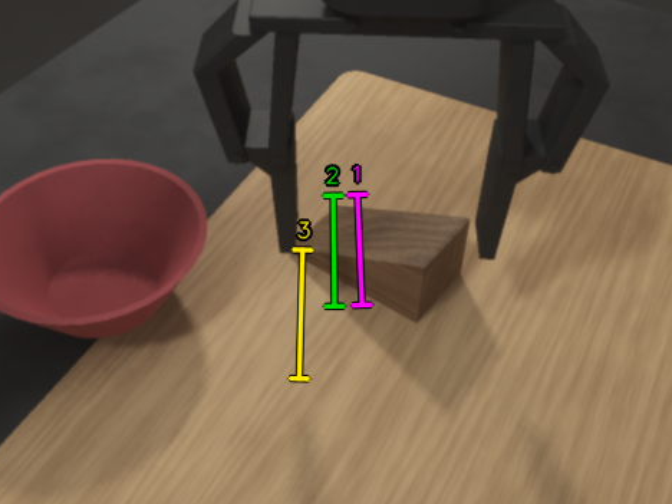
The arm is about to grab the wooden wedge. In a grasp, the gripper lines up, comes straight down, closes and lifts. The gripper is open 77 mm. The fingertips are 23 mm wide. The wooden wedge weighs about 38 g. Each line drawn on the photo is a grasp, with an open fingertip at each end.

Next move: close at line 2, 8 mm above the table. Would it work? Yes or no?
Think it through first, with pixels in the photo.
Open fingertips: (333, 195) and (334, 306)
Way in: clear.
The fingers overlap it by 15 mm from their tips.
They meet a corner or a slope.
That's too steep for friction to hold.
Answer: No
